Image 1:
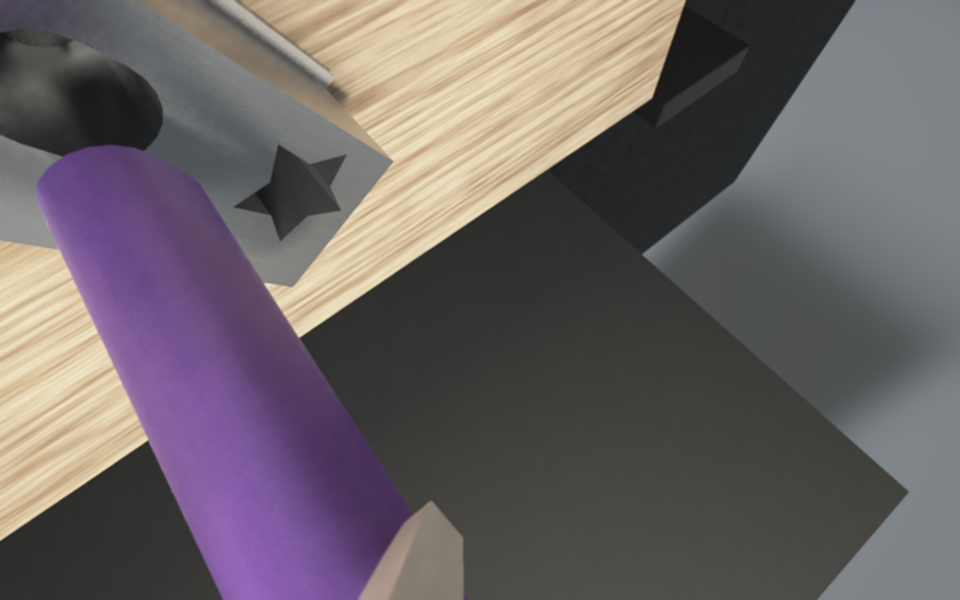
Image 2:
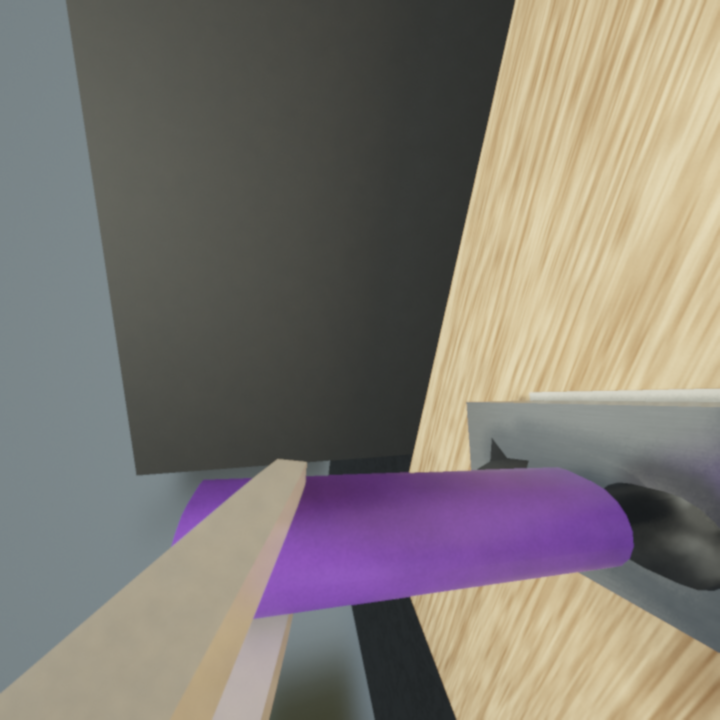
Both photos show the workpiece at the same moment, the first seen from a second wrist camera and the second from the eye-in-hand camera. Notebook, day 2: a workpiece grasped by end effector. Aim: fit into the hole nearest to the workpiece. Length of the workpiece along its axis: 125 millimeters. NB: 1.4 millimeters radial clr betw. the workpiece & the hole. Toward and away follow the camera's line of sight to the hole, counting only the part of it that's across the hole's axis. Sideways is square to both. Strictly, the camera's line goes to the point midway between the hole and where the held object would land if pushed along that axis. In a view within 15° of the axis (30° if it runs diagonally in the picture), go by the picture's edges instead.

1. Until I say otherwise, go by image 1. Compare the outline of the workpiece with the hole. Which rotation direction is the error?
Clockwise
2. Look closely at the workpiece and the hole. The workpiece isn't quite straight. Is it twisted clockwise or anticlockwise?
clockwise
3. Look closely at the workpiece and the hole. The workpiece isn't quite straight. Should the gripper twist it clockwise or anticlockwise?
anticlockwise
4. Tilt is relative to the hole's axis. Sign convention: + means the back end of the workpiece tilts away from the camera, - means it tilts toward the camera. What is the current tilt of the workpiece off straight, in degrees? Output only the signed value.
+4
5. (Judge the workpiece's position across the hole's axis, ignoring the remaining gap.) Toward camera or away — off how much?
9.9 mm away from the camera.
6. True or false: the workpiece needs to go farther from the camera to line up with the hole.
False
